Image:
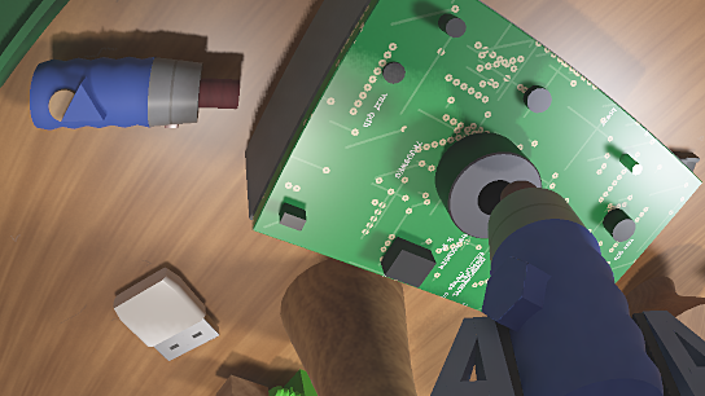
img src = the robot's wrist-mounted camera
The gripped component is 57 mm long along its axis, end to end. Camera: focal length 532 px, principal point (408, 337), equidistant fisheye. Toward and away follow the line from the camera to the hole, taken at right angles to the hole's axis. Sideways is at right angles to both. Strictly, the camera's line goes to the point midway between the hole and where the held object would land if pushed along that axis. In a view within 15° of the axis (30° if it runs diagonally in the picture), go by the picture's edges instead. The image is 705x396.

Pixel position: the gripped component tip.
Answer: (519, 196)
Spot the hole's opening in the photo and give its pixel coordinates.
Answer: (496, 198)
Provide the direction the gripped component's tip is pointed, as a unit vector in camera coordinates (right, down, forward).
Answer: [-0.03, -0.71, 0.71]
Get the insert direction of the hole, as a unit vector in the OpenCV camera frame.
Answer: [-0.22, -0.68, 0.70]
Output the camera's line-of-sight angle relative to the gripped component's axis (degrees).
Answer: 32
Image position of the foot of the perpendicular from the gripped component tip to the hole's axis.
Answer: (515, 225)
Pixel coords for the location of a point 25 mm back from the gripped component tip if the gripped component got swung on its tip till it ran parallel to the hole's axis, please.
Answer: (573, 268)
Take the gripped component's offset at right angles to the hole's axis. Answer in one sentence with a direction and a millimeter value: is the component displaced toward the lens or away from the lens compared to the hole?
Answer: It is displaced 5.5 mm toward the lens.
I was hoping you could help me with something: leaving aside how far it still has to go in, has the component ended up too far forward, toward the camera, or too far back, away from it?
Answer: forward
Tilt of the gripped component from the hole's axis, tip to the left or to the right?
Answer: Right
